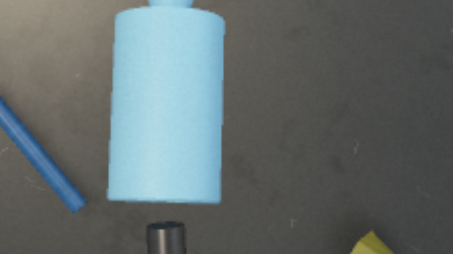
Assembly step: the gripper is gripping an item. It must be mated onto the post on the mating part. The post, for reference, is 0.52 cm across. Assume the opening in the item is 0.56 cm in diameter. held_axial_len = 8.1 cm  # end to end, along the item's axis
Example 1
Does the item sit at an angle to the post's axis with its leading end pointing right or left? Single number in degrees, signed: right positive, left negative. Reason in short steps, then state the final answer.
Leading end at (163, 201)
20 mm back along its center line: (168, 54)
If it were straight, that would be at (156, 51)
The difference has a component of 12.5 px right
At about 7.46 px/mm, that's 12.5 / 7.46 = 1.7 mm
Its rear end leans asin(1.7 / 20) = 5° that way, so its leading end points left
Answer: -5
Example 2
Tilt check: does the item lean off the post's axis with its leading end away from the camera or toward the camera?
Toward
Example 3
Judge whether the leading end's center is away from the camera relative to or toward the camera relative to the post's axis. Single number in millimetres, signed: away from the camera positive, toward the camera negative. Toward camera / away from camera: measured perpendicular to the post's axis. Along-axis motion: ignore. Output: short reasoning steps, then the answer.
Leading end at (163, 201), post at (165, 225)
Gap along the axis ≈ 3.1 mm
Pushed straight on, it lands at (165, 225)
Its miss has a component of 0.0 px away from the camera
Scale that way ≈ 1.39 px/mm
Offset = 0.0 / 1.39 = 0.0 mm
Answer: 0.0
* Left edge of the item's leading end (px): (107, 200)
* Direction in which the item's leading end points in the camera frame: [-0.03, 0.99, -0.14]
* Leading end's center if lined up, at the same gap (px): (164, 201)
